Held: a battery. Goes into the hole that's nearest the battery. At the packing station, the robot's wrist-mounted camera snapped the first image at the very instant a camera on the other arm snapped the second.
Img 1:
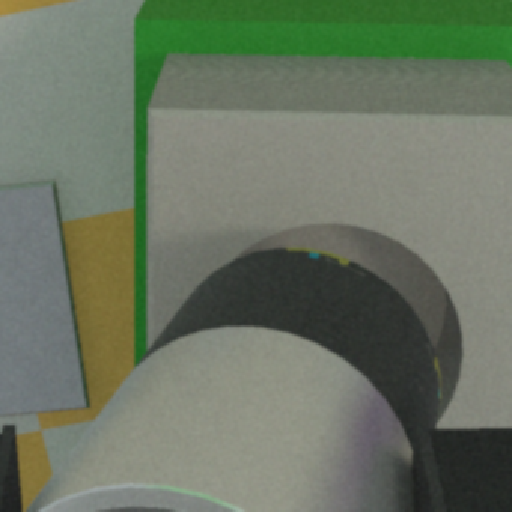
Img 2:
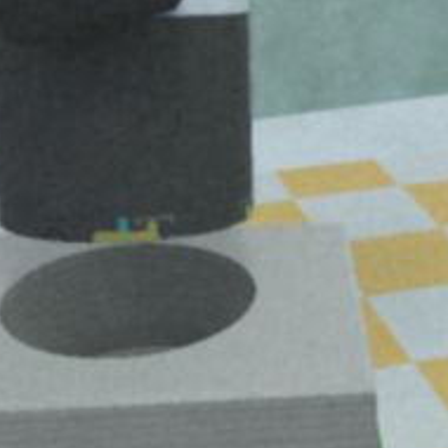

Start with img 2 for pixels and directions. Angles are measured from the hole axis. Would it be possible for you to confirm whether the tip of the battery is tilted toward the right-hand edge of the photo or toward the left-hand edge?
It is tilted toward the left-hand edge.
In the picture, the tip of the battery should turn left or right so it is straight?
right
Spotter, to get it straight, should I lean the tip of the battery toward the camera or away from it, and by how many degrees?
Away from the camera, 11.1°
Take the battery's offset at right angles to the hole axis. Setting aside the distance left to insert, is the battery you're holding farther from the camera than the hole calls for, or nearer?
Farther
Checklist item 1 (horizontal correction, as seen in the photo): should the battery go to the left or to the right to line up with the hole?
Left
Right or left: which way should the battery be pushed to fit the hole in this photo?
It should be pushed to the left.
